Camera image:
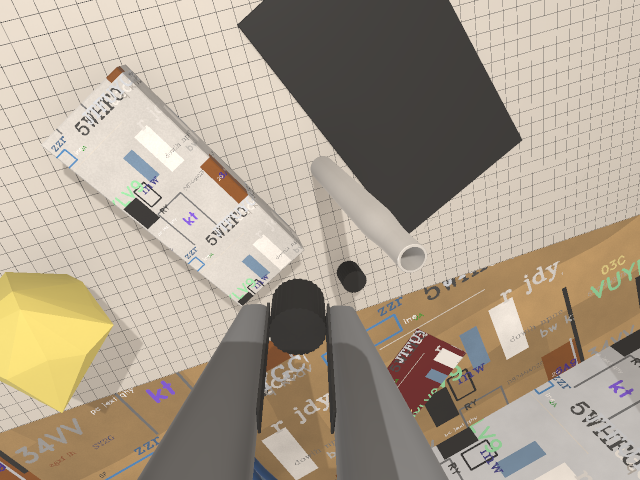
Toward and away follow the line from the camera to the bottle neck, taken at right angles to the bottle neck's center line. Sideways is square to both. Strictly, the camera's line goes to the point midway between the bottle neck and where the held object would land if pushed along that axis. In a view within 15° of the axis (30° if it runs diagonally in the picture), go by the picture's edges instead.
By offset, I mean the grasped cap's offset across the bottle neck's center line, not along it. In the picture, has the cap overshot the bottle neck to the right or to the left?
It has overshot to the left.
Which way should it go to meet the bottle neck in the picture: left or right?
Right
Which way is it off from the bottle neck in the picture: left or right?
Left
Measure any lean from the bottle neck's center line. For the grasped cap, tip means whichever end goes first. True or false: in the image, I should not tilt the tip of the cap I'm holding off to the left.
False
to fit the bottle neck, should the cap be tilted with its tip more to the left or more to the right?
left
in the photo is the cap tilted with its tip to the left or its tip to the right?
right
